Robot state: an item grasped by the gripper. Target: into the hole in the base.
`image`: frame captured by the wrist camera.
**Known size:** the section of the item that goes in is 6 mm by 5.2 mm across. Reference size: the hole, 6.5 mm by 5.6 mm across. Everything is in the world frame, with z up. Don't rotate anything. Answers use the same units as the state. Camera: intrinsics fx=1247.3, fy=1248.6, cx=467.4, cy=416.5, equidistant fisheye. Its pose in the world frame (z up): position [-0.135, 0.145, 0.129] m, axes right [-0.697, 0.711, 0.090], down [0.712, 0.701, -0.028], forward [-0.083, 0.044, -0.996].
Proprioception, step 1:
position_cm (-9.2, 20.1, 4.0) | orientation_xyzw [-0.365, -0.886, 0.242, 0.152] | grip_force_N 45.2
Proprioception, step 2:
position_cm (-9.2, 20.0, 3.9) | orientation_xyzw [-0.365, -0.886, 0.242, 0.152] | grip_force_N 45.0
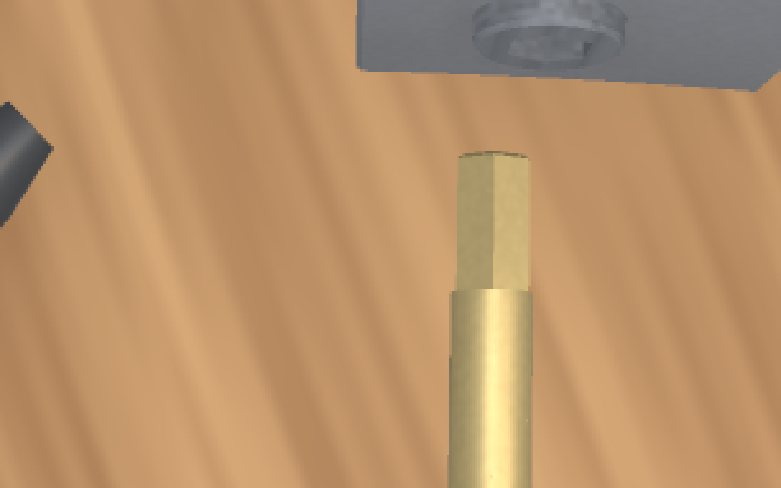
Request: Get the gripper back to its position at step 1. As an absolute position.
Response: (-9.2, 20.1, 4.0)

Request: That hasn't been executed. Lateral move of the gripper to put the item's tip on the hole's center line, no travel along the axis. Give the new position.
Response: (-9.4, 20.3, 4.3)

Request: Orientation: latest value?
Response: [-0.365, -0.886, 0.242, 0.152]
